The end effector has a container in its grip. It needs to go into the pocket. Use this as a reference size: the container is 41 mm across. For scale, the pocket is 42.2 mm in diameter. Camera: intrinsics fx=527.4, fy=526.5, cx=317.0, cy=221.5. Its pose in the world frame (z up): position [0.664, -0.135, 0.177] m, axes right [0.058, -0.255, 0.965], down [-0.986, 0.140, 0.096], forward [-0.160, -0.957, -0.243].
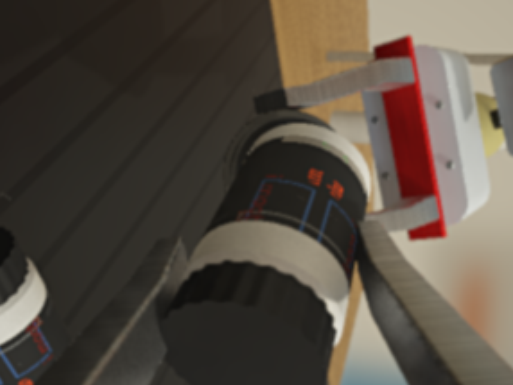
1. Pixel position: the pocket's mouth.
(287, 175)
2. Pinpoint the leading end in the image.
(308, 176)
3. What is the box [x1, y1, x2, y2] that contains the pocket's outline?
[229, 116, 345, 232]
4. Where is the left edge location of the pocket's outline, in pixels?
(229, 175)
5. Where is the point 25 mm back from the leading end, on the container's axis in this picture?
(291, 224)
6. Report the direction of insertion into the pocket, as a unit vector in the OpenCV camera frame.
[-0.06, -0.16, 0.98]
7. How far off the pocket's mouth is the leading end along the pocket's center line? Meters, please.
Can't tell exactly when looking along the axis: about 0.0030 to 0.0230 m. A side view would settle it.
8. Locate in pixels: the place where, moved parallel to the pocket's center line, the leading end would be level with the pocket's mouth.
(306, 172)
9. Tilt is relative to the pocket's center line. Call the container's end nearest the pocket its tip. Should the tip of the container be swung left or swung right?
It should be swung left.
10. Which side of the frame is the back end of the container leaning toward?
Left
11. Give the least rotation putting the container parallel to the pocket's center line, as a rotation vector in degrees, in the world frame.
[13, 10, -29]
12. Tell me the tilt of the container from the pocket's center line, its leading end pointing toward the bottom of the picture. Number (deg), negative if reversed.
-29
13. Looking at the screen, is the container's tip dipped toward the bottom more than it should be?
No
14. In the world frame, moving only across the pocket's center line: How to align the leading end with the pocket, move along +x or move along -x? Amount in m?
0.0014 m -x
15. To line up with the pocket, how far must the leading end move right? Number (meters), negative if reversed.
-0.0067
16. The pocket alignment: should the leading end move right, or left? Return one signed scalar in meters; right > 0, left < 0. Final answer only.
-0.0067
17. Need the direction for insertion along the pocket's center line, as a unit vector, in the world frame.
[0.00, -0.95, -0.31]
